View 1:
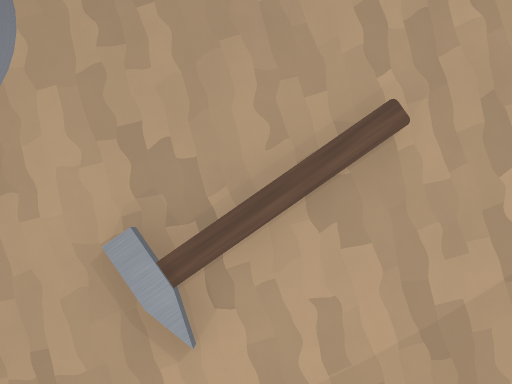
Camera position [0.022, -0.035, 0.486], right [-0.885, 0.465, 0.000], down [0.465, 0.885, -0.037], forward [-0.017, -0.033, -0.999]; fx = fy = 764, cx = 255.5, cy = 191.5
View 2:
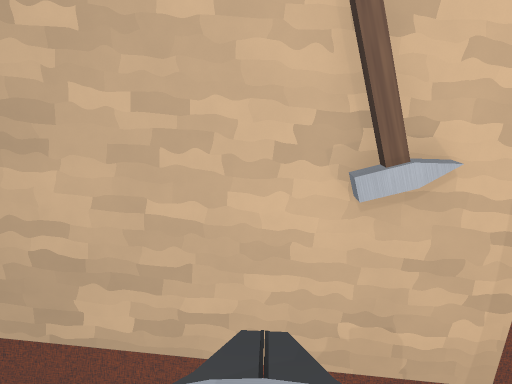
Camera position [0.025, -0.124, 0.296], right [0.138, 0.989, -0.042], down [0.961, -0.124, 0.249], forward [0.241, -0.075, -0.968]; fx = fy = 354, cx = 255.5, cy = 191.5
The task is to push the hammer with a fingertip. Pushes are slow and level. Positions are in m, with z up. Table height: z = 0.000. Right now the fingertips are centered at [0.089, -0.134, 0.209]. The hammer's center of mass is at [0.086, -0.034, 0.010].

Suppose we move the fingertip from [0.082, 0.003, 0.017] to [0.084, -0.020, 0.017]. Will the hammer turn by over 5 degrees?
No.
